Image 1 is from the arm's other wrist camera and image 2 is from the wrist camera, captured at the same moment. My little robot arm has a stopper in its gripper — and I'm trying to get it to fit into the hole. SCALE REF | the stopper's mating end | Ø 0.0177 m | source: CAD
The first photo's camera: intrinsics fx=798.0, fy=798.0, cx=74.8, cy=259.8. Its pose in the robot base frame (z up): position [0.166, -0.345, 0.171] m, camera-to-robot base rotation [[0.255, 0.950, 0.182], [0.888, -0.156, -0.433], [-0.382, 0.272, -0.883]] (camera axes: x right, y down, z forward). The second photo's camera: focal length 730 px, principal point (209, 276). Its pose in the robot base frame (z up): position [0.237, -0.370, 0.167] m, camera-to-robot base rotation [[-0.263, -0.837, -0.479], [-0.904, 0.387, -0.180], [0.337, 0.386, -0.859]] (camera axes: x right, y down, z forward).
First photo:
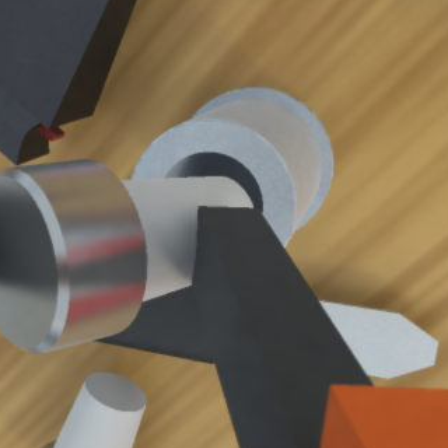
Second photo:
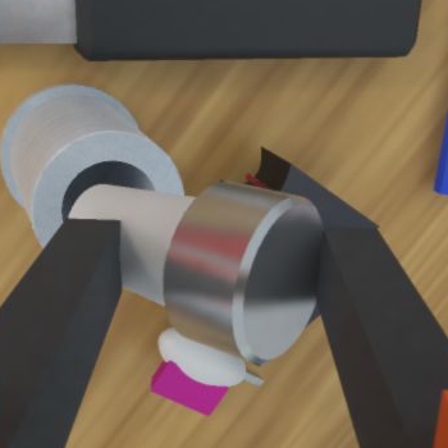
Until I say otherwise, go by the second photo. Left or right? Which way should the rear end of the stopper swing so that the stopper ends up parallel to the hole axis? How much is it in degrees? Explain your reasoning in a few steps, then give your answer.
Tip at (98, 227)
30 mm back along its center line: (243, 270)
If it were straight, that would be at (143, 300)
The difference has a component of 112.8 px right
At about 6.77 px/mm, that's 112.8 / 6.77 = 16.7 mm
Its rear end leans asin(16.7 / 30) = 34° that way, so its tip points left
Answer: Left, 34°
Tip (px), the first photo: (221, 224)
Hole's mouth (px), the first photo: (209, 205)
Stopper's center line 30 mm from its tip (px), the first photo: (59, 254)
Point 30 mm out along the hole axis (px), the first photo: (157, 251)
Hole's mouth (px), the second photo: (110, 208)
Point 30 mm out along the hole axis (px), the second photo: (155, 270)
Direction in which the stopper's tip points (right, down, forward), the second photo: [-0.80, -0.25, 0.54]
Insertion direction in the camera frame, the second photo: [-0.34, -0.39, 0.86]
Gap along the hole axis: 10.2 mm
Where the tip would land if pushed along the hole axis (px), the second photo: (86, 209)
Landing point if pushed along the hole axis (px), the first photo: (235, 209)
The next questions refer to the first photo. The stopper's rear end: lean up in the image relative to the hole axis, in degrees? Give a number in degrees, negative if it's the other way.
0
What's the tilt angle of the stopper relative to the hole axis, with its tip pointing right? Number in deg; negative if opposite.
34
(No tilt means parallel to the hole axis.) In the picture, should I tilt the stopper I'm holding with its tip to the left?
Yes
